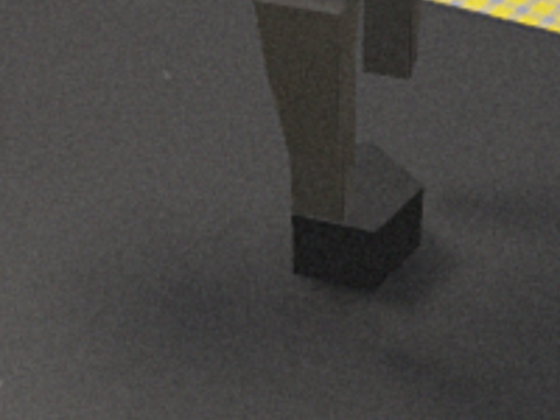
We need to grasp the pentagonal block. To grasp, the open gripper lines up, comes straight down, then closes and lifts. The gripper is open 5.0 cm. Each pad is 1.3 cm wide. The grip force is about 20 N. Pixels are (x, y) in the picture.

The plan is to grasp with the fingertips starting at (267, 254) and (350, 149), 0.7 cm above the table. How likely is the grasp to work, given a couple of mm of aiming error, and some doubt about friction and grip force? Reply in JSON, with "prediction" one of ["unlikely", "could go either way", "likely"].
{"prediction": "could go either way"}
